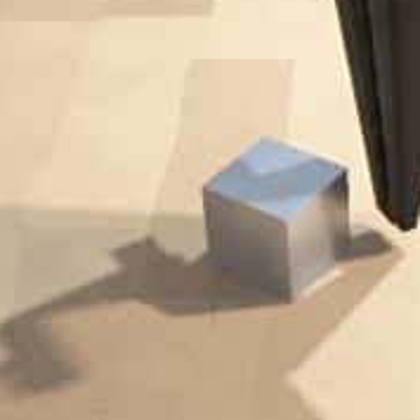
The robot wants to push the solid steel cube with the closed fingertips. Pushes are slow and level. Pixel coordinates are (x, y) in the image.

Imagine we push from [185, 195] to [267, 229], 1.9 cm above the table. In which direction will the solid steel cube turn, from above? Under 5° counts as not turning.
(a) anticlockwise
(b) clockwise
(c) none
a

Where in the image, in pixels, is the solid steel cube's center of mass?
[278, 218]

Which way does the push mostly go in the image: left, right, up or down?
right
